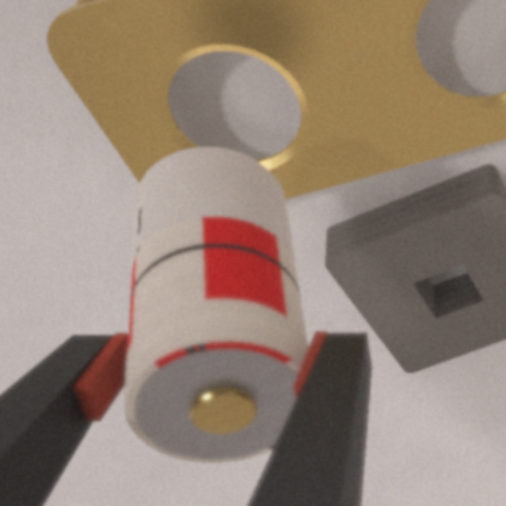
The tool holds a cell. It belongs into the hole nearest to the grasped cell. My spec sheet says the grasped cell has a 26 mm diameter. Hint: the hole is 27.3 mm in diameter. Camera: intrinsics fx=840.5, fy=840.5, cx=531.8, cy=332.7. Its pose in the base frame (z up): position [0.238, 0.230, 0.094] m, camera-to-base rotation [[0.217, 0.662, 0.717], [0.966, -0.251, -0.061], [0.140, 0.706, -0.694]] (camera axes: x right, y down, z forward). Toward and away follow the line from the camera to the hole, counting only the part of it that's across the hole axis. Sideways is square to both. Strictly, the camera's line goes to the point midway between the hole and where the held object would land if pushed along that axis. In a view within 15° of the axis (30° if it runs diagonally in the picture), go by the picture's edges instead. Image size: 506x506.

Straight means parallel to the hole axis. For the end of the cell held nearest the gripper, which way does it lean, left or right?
right
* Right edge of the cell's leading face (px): (284, 218)
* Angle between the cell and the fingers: 21°
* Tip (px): (213, 207)
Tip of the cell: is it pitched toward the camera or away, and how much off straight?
Away, 4°
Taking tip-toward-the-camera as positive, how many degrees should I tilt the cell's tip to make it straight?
4 degrees
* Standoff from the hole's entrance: 35 mm
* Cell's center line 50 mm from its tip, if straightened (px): (170, 417)
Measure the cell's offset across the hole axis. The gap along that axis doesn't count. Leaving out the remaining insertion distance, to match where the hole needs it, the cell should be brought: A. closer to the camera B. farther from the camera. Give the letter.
B
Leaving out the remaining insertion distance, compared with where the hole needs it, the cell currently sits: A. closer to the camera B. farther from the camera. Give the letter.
A
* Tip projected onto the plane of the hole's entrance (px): (233, 107)
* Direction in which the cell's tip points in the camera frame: [-0.29, -0.68, 0.67]
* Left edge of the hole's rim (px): (167, 94)
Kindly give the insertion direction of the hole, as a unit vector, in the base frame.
[0.00, 0.00, -1.00]
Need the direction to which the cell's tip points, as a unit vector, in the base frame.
[-0.03, -0.15, -0.99]
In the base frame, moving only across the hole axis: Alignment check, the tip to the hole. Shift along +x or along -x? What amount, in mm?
+x, 1 mm
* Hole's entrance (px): (235, 112)
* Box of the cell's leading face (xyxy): [136, 145, 286, 262]
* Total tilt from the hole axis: 9°
